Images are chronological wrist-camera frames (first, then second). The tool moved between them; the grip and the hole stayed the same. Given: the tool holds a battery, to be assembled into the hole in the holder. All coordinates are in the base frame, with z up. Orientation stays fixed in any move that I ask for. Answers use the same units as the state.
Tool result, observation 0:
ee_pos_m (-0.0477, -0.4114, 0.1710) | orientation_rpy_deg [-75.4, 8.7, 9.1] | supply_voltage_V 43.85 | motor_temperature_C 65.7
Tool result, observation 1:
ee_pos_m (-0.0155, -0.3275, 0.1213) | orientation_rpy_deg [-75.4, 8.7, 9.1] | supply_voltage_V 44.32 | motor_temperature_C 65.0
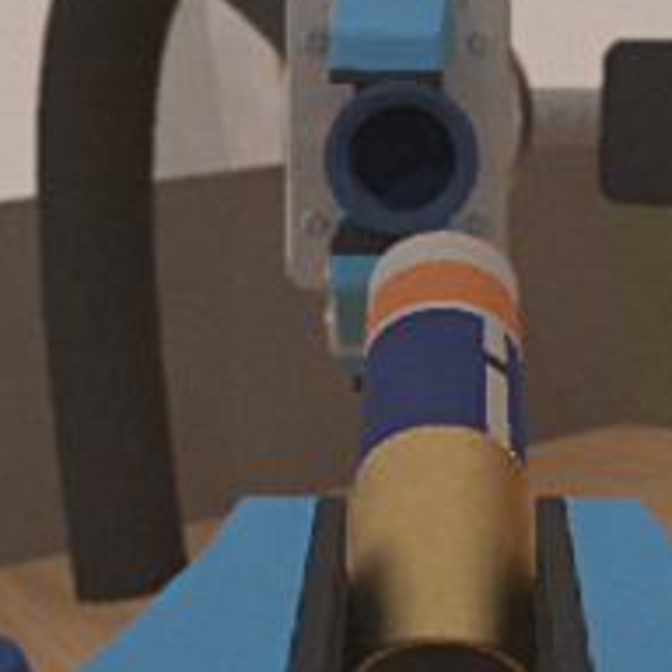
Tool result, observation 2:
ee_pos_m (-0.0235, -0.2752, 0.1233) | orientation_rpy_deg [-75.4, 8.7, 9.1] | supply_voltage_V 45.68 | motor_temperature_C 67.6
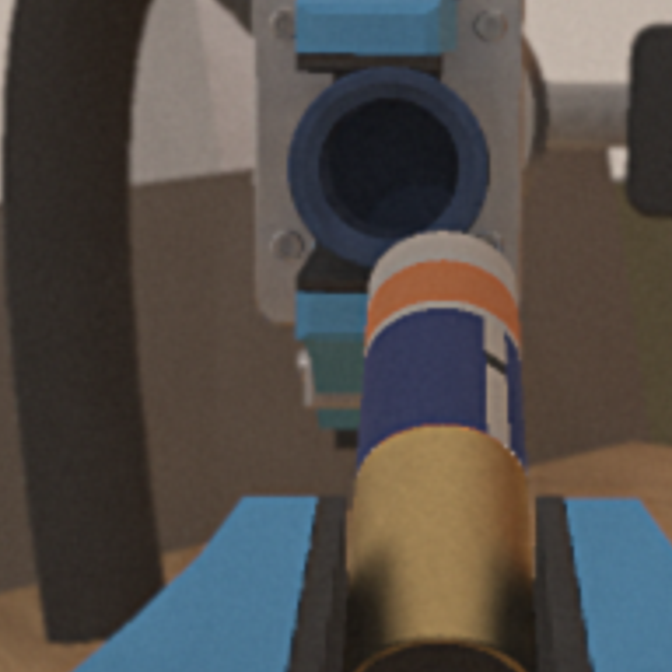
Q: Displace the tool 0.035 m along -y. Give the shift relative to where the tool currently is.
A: (0.0000, -0.0350, 0.0000)
